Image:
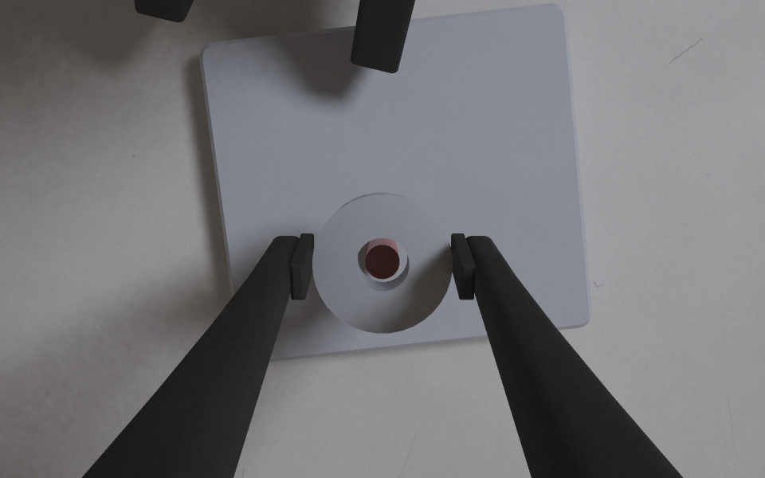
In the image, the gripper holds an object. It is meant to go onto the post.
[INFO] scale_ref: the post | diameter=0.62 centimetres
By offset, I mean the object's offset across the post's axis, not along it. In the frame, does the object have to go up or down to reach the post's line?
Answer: It has to go down in the frame.

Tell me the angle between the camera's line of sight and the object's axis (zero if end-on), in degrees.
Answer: 7.4

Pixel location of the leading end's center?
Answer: [382, 257]

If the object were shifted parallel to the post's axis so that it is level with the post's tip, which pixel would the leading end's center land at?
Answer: [382, 252]

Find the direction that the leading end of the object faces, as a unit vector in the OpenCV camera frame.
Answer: [0.00, -0.10, 0.99]

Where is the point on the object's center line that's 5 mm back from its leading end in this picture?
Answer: [382, 261]

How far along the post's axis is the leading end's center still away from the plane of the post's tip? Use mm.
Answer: Can't tell exactly from nearly end-on: about 2 to 16 mm. A look from the side would settle it.

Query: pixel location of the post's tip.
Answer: [382, 262]
